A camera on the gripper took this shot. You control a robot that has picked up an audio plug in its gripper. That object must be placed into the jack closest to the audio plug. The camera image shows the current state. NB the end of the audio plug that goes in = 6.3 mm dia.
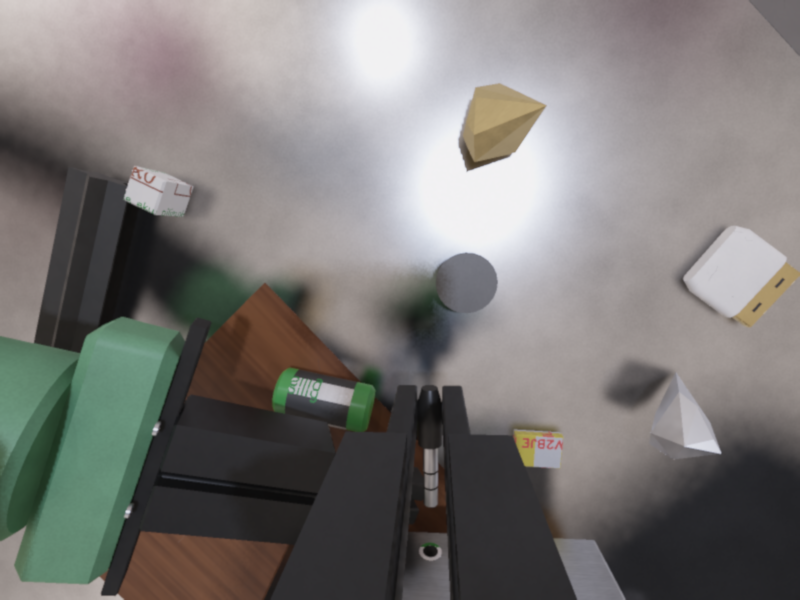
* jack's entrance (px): [430, 551]
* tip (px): [430, 504]
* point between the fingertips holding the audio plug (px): [429, 401]
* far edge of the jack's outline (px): [430, 545]
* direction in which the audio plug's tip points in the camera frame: [0.02, 0.99, 0.16]
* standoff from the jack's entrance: 24 mm
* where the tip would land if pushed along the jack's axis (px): [431, 550]
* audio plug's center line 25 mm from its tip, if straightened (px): [430, 453]

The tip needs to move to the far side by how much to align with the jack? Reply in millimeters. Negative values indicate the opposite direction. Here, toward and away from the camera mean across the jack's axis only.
-1
